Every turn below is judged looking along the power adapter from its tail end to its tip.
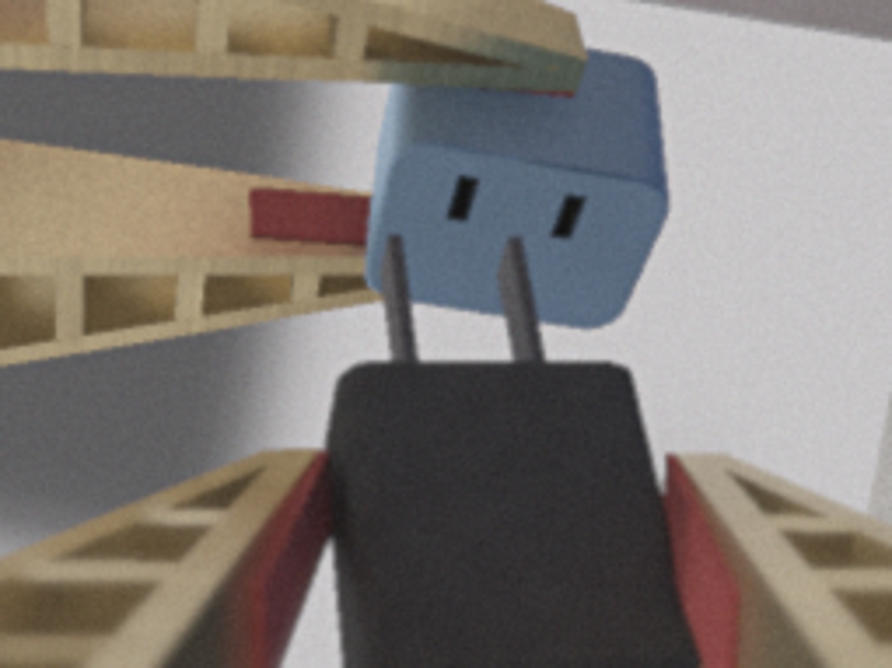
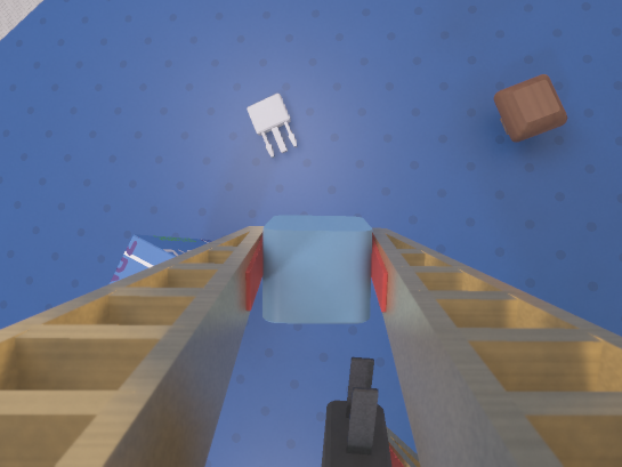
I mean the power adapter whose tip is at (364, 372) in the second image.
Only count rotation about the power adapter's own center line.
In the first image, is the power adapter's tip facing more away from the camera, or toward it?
away
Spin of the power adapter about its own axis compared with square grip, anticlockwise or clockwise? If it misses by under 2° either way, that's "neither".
clockwise
